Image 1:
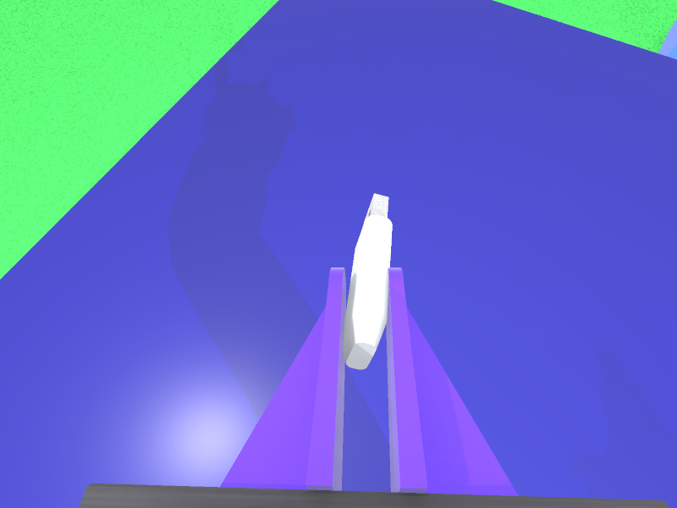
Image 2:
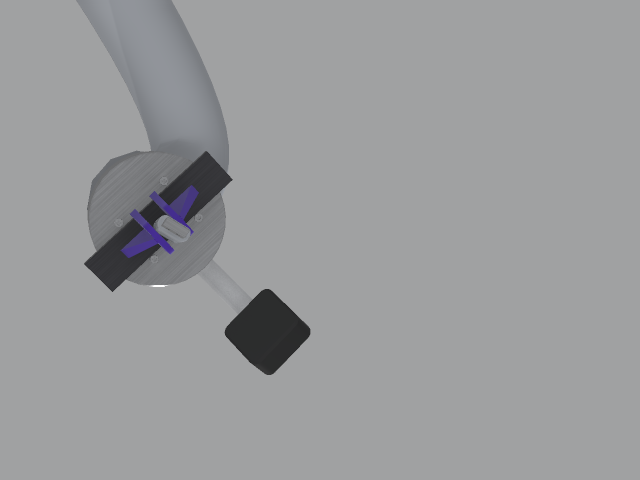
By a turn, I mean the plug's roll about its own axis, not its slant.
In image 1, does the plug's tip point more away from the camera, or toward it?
away
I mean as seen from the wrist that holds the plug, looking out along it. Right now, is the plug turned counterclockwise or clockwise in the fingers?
clockwise
